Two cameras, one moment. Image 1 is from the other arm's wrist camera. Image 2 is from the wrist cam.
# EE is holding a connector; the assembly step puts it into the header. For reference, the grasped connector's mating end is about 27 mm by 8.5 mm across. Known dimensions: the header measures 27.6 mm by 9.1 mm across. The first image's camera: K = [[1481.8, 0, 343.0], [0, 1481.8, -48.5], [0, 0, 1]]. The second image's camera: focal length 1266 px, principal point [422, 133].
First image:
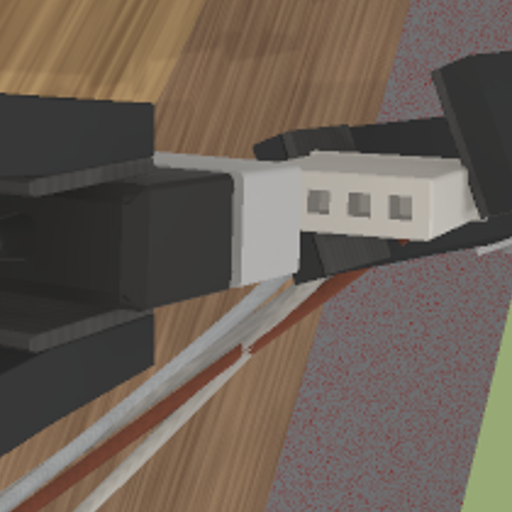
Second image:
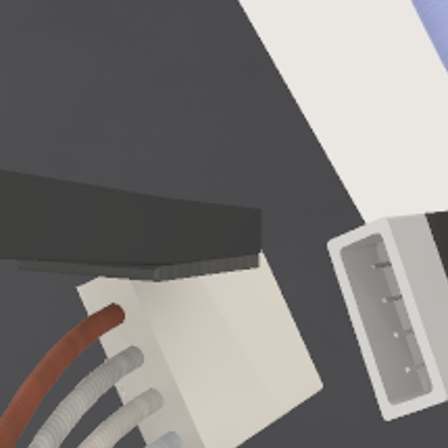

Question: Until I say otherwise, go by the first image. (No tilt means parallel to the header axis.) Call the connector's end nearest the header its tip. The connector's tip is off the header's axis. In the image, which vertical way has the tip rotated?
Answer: Down

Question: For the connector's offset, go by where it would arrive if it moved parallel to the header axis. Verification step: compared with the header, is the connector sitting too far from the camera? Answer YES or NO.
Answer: NO

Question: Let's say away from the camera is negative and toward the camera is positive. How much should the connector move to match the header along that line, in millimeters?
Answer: -5 mm

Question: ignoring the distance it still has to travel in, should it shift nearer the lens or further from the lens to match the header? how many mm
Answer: further from the lens, 5 mm

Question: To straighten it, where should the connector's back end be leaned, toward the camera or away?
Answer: It should be leaned toward the camera.

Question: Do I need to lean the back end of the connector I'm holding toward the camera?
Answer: Yes.

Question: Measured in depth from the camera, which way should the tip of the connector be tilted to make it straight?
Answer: Away from the camera

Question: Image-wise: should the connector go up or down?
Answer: Up

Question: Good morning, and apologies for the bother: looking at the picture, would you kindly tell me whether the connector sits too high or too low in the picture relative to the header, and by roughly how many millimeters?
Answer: Too low, by 3 mm
